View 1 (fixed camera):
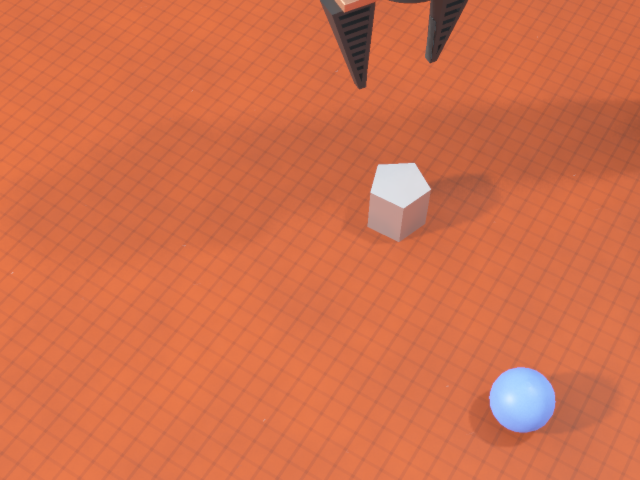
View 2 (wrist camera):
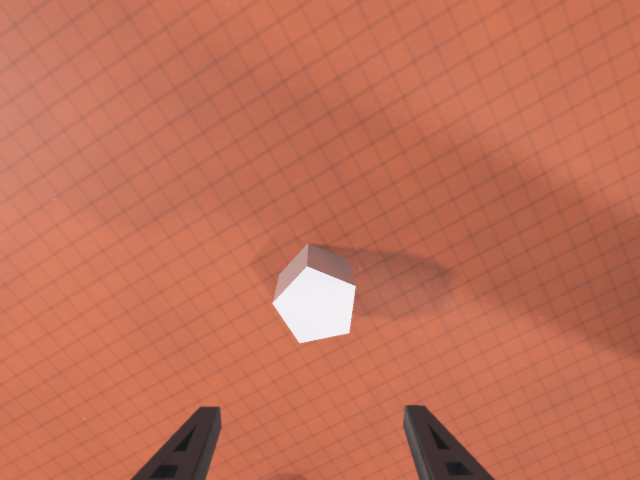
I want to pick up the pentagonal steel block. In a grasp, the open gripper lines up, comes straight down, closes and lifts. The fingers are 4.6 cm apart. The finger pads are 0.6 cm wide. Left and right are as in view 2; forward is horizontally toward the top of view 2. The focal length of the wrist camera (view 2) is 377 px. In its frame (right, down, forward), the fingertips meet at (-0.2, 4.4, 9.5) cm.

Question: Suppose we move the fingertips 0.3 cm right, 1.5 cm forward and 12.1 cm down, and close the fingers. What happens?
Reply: The fingers miss it, and close on air.

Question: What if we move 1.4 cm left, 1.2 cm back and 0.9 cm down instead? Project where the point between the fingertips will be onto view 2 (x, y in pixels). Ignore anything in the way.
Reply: (262, 427)

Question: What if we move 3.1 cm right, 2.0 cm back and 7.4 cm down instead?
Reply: (380, 334)
